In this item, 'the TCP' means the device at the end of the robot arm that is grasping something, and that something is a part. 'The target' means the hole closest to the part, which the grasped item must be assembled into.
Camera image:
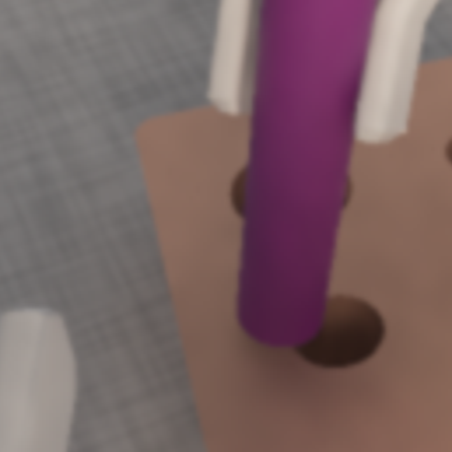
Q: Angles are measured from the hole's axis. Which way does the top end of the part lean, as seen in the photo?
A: Right

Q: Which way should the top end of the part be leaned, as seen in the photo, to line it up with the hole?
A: Left

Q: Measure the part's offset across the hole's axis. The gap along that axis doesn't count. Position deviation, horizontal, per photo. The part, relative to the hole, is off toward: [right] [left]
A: Left

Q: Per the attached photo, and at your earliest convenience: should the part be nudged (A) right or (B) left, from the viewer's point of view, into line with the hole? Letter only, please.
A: A

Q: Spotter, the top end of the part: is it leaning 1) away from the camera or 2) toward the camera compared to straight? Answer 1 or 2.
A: 2

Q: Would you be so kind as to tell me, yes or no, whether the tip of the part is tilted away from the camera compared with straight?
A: Yes

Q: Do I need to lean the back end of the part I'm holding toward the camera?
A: No.

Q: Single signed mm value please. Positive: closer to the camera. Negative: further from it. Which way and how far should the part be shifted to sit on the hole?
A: 4.8

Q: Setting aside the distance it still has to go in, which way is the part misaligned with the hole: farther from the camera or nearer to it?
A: Farther

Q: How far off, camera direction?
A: 4.8 mm too far from the camera.
